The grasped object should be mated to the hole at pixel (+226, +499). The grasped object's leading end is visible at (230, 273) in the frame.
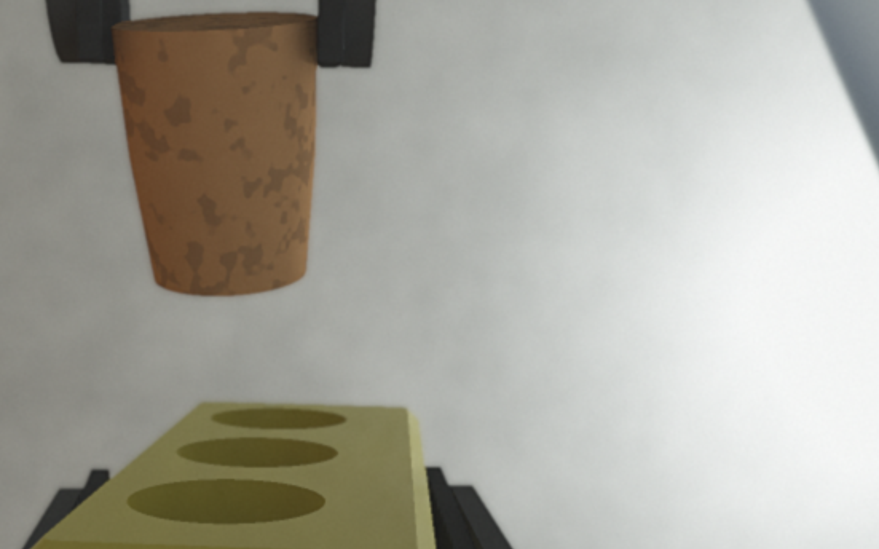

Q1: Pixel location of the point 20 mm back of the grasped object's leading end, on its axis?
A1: (217, 73)

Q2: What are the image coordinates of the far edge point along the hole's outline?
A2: (226, 479)

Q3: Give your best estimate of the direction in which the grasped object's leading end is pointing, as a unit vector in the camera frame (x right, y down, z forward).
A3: [0.04, 0.91, 0.41]

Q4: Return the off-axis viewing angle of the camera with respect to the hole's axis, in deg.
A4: 77.0°

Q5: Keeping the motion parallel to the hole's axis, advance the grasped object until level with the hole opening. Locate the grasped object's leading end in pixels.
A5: (229, 477)

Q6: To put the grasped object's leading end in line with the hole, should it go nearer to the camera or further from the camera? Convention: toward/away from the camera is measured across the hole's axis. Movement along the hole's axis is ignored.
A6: Nearer

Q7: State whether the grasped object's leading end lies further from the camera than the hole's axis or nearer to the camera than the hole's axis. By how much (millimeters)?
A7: Further, 11 mm

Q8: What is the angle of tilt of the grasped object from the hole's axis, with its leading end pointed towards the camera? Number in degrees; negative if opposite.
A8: -14.5

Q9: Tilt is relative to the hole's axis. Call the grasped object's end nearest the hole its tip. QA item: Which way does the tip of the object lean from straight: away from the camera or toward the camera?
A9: The tip leans 14.5° away from the camera.

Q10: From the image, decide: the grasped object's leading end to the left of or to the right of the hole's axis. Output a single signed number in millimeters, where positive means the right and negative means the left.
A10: 0

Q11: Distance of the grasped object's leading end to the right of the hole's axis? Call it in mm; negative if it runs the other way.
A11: 0

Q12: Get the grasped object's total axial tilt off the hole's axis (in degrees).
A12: 14.9°
